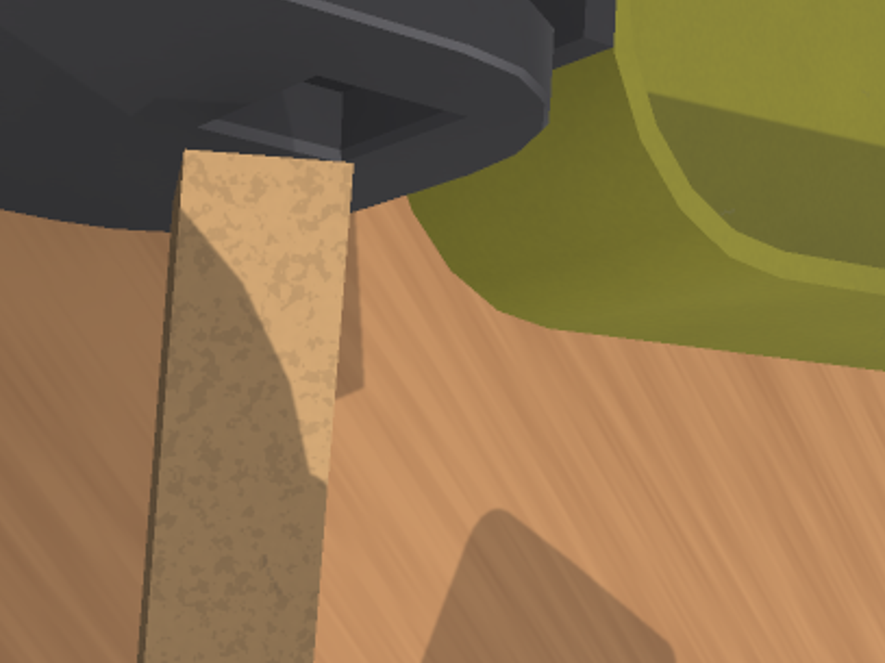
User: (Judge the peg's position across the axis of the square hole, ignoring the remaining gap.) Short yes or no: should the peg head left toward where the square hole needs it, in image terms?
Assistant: No

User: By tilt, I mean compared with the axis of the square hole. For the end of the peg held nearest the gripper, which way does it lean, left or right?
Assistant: left

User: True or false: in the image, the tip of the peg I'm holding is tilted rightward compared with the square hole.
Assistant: True

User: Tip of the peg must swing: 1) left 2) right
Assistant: 1

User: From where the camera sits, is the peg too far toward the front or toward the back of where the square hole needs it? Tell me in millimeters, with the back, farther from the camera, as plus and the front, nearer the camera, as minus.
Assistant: -4.2 mm

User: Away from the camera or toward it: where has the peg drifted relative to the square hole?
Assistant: Toward it

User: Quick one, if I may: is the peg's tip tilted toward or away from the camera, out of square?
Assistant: Away

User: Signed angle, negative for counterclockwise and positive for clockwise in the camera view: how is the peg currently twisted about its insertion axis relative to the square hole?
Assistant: -31°

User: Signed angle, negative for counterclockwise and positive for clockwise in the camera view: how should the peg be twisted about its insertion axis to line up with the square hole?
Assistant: 31°
